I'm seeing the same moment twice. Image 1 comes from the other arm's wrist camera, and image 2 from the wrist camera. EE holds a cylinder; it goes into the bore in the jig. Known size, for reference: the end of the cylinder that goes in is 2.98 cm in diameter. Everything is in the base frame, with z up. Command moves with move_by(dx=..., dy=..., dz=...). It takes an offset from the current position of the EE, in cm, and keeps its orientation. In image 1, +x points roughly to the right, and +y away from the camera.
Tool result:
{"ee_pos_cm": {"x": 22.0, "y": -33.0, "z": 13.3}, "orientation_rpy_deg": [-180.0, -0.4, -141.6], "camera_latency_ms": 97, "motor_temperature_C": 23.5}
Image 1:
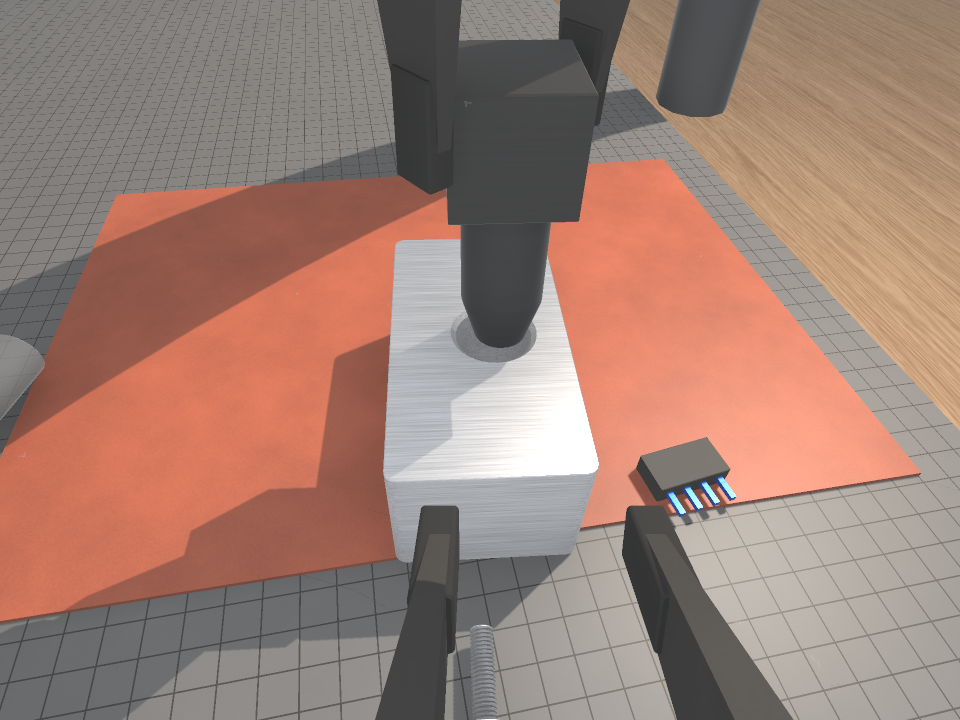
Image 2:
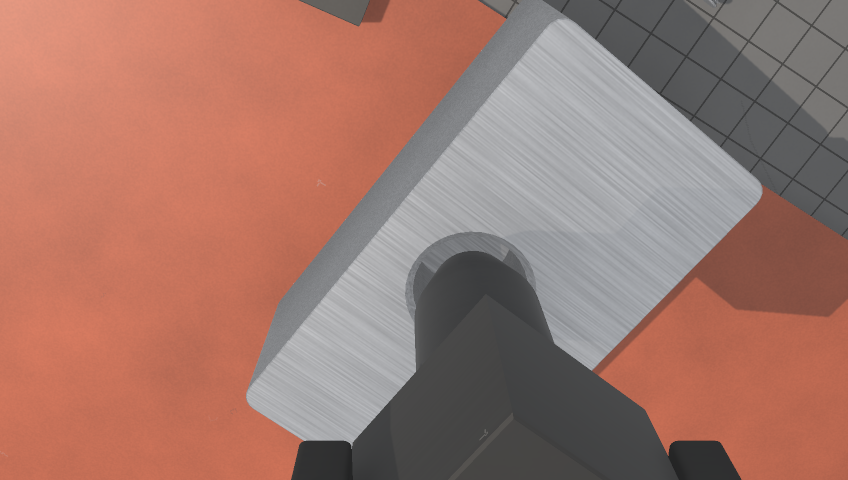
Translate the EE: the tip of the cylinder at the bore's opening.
move_by(dx=-0.2, dy=0.2, dz=-0.3)
